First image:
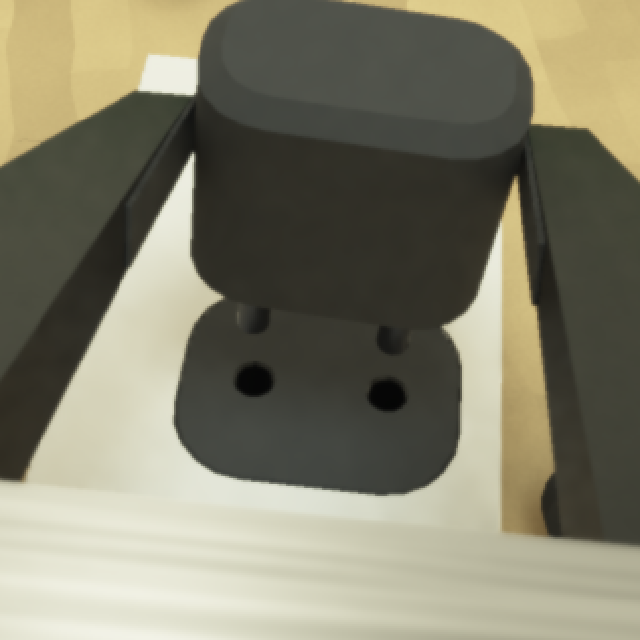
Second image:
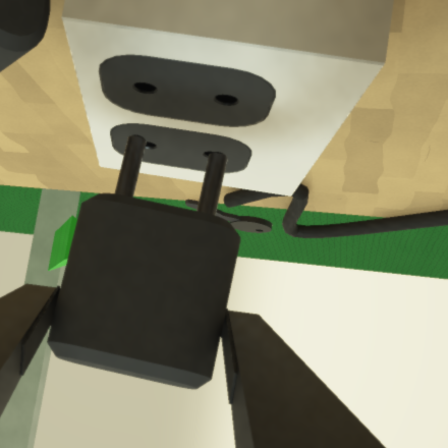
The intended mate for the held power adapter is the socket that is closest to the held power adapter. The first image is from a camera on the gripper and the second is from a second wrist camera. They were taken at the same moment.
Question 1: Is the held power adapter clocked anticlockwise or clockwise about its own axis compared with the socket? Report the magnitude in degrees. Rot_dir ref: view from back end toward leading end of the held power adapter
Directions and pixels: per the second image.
clockwise, 1 degree
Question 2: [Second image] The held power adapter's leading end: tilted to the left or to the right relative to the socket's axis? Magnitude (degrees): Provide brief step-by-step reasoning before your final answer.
Leading end at [178, 146]
50 mm back along its center line: [129, 359]
If it were straight, that would be at [141, 362]
The difference has a component of 12.4 px to the left
At about 4.56 px/mm, that's 12.4 / 4.56 = 2.7 mm
Its back end leans asin(2.7 / 50) = 3° that way, so its leading end points to the right
=> right, 3 degrees
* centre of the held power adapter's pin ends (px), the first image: [322, 332]
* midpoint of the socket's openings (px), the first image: [320, 386]
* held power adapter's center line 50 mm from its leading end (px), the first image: [366, 76]
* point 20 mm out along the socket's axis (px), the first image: [327, 299]
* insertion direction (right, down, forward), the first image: [-0.05, 0.71, 0.70]
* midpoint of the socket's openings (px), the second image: [185, 94]
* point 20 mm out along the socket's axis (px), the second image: [171, 177]
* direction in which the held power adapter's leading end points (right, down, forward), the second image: [0.22, -0.96, 0.16]
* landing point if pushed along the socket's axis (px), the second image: [186, 94]
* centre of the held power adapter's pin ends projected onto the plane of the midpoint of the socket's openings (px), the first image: [318, 386]
